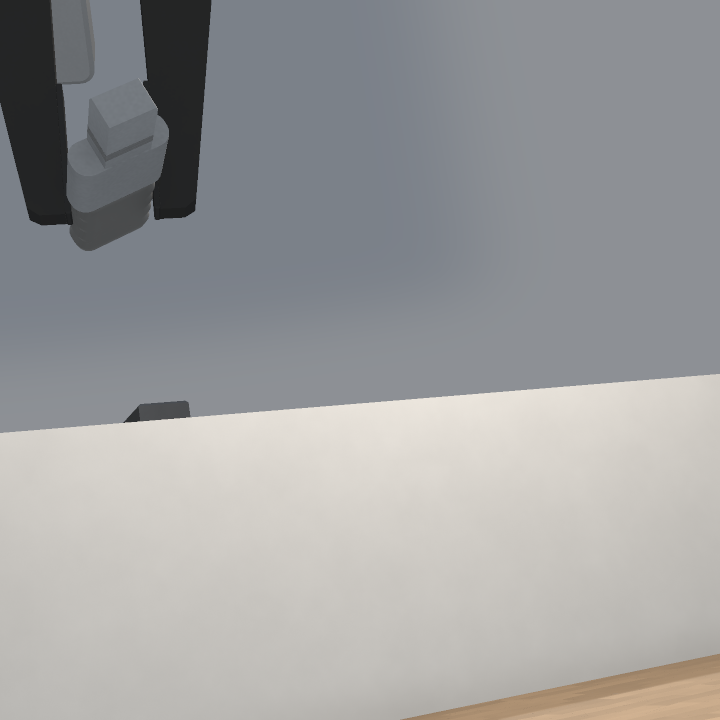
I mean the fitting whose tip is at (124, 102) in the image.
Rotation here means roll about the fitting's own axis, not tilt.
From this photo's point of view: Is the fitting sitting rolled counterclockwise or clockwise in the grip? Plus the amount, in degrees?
counterclockwise, 25°
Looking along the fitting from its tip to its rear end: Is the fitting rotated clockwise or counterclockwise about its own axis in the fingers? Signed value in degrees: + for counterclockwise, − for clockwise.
25
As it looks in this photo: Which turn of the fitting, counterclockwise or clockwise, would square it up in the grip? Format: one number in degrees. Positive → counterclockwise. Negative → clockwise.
-25
